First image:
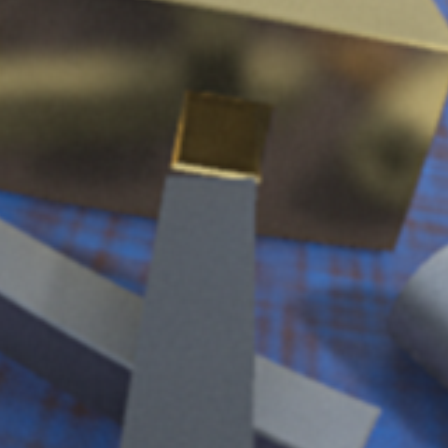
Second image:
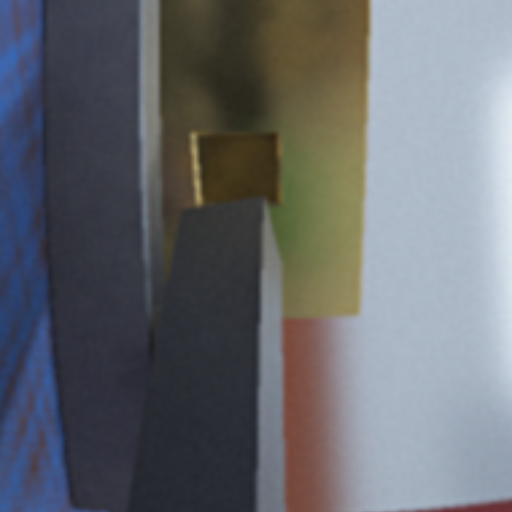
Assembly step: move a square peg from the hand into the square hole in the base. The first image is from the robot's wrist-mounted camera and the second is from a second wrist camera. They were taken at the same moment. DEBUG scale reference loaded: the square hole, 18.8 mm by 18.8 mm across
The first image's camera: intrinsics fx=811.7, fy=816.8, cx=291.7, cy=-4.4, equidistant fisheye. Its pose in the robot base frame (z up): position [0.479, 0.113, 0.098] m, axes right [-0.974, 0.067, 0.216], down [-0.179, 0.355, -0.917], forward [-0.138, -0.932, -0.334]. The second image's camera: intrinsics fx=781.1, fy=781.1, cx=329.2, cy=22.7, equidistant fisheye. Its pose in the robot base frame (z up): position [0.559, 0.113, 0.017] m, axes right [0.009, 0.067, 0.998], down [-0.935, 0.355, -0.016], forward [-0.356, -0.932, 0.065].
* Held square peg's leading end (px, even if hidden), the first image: [211, 210]
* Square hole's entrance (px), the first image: [223, 137]
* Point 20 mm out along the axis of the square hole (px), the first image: [223, 188]
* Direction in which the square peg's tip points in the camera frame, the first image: [-0.03, -0.36, 0.93]
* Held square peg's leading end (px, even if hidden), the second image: [232, 234]
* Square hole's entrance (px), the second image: [238, 171]
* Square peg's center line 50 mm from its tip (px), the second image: [217, 421]
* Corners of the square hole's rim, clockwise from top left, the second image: [194, 136], [277, 135], [279, 203], [200, 204]
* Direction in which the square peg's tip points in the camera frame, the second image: [-0.06, -0.32, 0.94]
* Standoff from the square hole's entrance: 28.0 mm
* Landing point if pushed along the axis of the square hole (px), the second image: [237, 163]
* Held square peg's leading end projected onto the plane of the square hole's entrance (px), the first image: [214, 135]
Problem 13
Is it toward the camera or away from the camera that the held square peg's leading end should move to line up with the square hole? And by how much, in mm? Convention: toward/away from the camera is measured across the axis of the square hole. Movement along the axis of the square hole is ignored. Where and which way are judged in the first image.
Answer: Away, 0.3 mm
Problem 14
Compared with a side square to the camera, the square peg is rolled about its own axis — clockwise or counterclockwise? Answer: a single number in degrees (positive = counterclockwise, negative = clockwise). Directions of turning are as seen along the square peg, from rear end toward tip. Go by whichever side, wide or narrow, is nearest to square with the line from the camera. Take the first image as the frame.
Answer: 5
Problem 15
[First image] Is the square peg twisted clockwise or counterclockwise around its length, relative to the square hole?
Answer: Counterclockwise
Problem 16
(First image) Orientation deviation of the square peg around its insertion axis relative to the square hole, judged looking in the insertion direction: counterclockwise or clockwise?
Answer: counterclockwise
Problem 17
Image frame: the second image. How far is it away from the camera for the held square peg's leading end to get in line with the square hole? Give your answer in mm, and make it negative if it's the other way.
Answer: 2.2
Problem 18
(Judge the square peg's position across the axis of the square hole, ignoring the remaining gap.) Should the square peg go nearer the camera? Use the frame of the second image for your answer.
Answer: No
